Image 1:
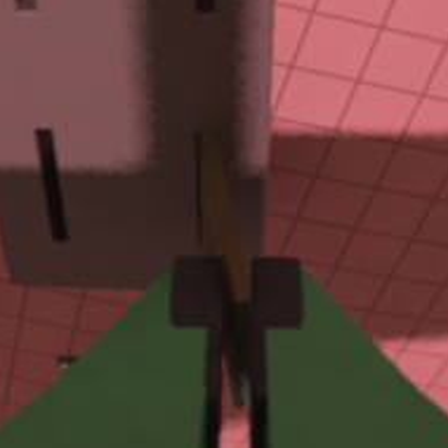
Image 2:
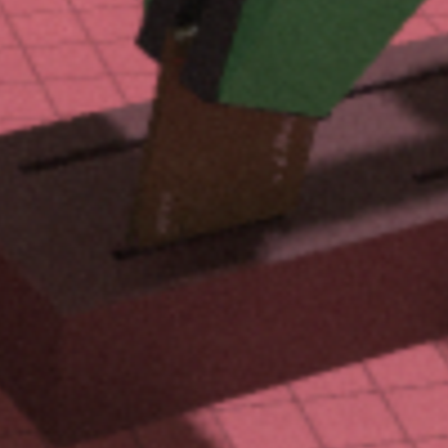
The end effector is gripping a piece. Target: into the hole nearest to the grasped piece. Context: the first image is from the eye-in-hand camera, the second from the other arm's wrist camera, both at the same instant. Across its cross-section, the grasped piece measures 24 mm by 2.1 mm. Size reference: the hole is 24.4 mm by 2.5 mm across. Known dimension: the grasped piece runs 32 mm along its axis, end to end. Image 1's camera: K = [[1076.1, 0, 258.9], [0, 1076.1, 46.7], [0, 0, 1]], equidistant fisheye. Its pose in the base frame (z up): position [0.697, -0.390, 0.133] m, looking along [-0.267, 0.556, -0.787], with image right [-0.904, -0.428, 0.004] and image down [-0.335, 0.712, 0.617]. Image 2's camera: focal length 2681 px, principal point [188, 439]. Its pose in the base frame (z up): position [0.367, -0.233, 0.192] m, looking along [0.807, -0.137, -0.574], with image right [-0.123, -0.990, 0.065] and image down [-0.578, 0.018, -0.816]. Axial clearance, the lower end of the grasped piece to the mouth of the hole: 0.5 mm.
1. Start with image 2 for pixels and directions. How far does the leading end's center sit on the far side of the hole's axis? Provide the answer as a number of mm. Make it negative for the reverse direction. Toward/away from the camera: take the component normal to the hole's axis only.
1.0

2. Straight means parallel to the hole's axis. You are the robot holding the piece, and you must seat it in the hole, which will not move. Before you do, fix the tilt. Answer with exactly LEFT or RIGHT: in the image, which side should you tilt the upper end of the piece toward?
LEFT

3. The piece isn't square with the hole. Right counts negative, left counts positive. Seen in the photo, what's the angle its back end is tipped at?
-6°

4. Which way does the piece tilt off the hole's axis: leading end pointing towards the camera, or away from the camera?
away

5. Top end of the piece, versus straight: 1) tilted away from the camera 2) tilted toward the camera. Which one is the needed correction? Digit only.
1

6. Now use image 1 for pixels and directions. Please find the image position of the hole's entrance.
[207, 193]

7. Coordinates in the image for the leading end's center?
[207, 187]

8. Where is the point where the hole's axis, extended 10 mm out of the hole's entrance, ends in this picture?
[204, 243]

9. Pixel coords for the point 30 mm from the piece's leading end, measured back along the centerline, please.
[240, 345]

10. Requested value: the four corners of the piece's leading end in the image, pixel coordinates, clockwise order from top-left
[199, 127], [213, 126], [214, 240], [201, 242]

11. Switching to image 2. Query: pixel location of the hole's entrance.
[197, 232]

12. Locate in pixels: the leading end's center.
[211, 226]

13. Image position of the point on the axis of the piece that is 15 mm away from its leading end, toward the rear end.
[232, 131]

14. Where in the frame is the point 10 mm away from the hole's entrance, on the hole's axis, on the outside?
[203, 163]

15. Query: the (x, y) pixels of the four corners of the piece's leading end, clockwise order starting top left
[125, 240], [286, 202], [295, 212], [133, 251]

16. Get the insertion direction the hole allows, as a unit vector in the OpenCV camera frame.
[-0.06, 0.82, 0.57]

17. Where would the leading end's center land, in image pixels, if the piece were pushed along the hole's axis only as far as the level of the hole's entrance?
[211, 229]

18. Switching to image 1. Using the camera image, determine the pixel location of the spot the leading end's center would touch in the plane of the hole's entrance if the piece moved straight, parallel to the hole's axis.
[207, 184]
